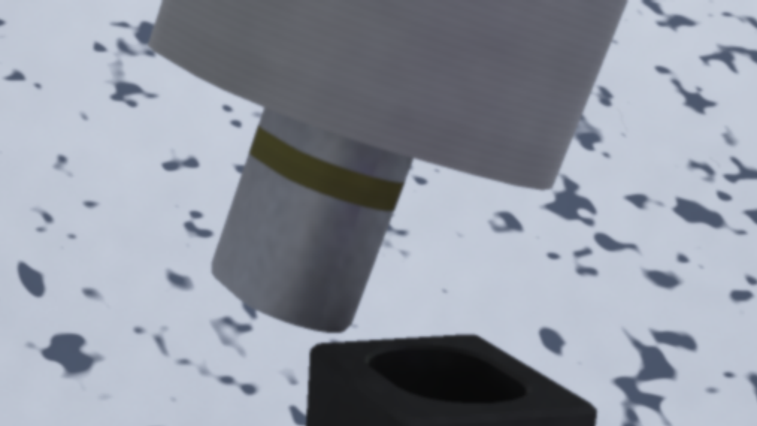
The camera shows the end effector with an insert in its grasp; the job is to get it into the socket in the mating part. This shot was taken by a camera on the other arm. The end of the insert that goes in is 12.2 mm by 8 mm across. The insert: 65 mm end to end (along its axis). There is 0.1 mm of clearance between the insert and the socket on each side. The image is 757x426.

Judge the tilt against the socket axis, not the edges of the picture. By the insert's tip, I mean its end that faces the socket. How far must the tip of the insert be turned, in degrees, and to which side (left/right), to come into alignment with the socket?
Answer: 17 degrees, right

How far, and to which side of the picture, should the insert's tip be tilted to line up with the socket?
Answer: 17° to the right

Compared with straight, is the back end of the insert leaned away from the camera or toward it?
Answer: Away from the camera

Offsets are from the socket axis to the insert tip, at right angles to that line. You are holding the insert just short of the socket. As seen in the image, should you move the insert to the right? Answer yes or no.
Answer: Yes

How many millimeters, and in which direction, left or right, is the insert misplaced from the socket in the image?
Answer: 11.1 mm, left

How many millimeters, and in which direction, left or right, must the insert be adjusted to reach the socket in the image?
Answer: 11.1 mm, right

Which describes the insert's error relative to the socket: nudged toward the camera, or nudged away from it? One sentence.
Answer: It's nudged away from the camera.
